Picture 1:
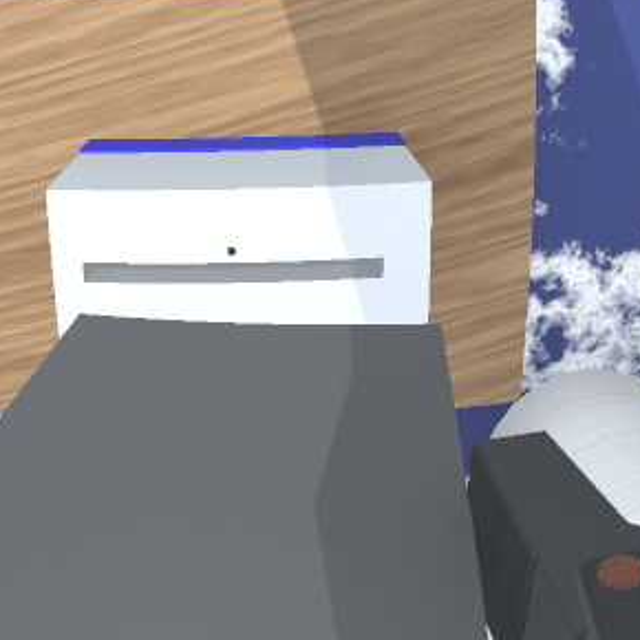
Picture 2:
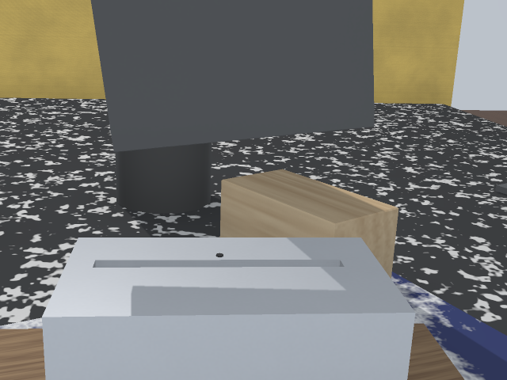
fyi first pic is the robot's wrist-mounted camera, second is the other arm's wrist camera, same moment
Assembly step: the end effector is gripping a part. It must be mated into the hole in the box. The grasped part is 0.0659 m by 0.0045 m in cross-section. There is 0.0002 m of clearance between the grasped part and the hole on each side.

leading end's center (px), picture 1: x=255, y=333
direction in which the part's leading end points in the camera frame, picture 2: [0.08, 0.94, 0.32]
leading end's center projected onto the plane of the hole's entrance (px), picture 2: x=240, y=261
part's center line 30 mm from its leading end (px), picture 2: x=235, y=16

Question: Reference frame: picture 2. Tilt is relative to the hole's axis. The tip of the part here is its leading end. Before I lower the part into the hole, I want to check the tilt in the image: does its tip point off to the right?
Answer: Yes

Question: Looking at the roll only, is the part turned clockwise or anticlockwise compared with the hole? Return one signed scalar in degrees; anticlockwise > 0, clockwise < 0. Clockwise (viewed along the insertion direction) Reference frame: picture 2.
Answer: 0
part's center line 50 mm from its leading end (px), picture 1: x=205, y=504
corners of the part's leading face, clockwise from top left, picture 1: x=79, y=312, x=440, y=322, x=439, y=344, x=82, y=334
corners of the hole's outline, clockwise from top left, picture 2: x=95, y=260, x=340, y=259, x=344, y=266, x=92, y=267
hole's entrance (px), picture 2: x=220, y=263
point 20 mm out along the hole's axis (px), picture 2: x=222, y=191
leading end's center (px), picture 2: x=245, y=137
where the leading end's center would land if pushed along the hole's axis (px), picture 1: x=257, y=267
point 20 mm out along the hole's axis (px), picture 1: x=228, y=309

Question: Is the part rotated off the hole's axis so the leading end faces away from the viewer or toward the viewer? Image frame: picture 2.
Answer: away
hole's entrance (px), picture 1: x=232, y=272
